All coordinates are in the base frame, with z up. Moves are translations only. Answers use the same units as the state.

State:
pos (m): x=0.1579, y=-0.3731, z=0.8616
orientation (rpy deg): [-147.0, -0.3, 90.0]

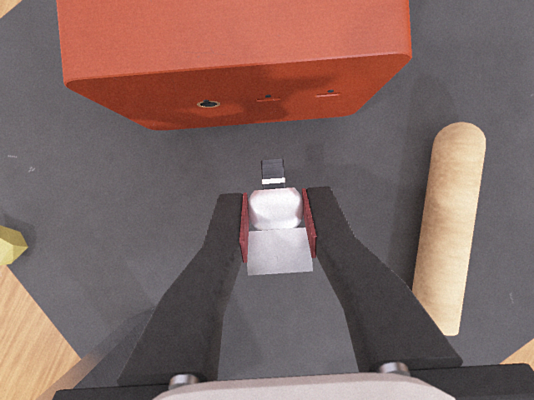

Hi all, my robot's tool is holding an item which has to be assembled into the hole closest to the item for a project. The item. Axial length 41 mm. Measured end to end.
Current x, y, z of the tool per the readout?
x=0.1579, y=-0.3731, z=0.8616
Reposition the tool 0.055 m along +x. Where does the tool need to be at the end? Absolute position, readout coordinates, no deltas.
x=0.2129, y=-0.3731, z=0.8616
